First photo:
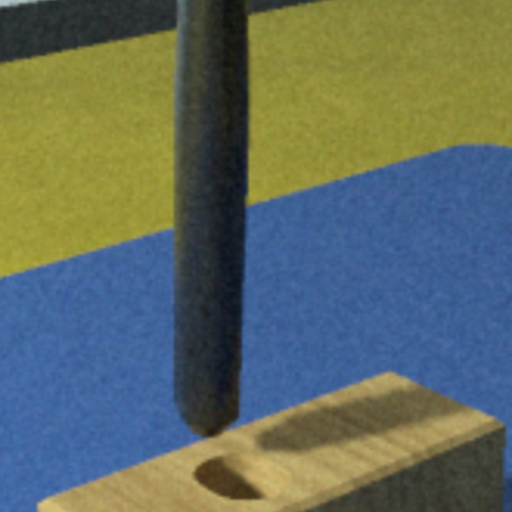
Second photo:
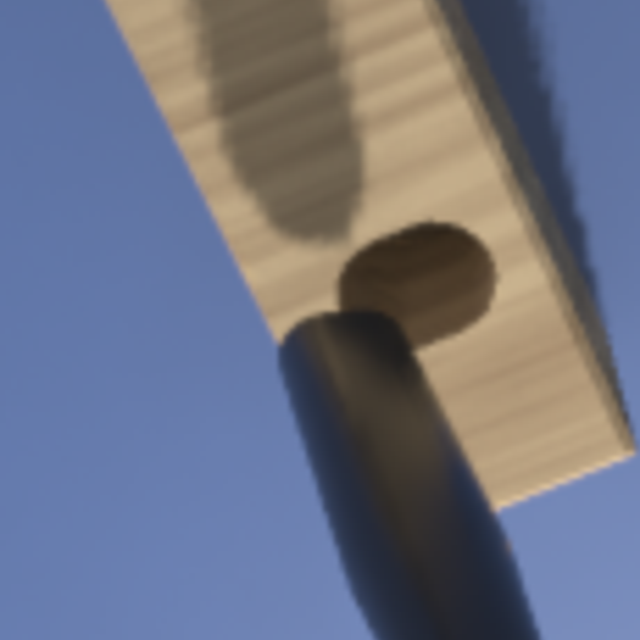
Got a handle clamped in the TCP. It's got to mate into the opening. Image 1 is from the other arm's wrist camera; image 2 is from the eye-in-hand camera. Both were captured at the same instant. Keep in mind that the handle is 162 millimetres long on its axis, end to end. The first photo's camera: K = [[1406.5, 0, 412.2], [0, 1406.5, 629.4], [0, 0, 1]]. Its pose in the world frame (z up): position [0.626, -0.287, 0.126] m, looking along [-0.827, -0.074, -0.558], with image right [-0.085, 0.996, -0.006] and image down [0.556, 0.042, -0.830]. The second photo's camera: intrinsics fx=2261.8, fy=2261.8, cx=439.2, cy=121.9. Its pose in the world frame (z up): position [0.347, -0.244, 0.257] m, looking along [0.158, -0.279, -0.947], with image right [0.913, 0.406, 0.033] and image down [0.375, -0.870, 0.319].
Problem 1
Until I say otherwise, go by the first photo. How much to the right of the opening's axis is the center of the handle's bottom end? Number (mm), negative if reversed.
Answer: -5.8

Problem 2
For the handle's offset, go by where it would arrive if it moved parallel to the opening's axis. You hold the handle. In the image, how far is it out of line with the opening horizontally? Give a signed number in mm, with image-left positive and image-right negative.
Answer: +5.8 mm

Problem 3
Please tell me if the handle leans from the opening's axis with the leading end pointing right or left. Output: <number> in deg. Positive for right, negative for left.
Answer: -5.6

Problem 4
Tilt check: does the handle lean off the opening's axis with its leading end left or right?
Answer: left

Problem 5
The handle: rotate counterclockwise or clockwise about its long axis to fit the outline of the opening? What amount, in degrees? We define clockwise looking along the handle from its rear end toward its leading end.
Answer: counterclockwise, 23.3°

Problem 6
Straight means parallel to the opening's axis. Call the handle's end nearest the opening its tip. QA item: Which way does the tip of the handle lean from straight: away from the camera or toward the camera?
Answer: The tip leans 7.6° away from the camera.

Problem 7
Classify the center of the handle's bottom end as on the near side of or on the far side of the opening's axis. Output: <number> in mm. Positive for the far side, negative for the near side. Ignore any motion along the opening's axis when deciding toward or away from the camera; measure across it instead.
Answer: +8.4

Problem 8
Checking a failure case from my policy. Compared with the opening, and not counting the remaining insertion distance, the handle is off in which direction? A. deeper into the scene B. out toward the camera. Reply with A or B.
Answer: A

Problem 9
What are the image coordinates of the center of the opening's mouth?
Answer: x=241, y=476

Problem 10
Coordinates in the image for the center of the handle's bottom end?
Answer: x=206, y=423

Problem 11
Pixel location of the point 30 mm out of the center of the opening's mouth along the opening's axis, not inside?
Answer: x=229, y=323

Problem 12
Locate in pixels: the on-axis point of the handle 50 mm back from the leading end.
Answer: x=210, y=167

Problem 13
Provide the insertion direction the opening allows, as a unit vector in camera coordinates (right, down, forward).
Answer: [0.01, 0.83, 0.56]

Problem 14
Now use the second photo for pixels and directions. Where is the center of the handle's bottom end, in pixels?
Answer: x=339, y=344

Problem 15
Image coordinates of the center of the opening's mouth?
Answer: x=416, y=287

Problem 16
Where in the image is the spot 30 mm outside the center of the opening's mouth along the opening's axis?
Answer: x=422, y=394

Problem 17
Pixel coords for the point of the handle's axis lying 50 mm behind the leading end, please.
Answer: x=410, y=517

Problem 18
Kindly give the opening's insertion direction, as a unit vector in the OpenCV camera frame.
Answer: [-0.03, -0.32, 0.95]

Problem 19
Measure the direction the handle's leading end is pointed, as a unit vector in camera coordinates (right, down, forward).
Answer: [-0.18, -0.25, 0.95]

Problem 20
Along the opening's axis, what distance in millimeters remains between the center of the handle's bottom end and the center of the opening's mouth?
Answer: 7.3 mm

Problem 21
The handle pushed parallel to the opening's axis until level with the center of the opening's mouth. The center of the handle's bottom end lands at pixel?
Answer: x=340, y=320

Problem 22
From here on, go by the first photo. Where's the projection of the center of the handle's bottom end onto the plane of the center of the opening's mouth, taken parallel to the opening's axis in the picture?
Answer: x=209, y=458
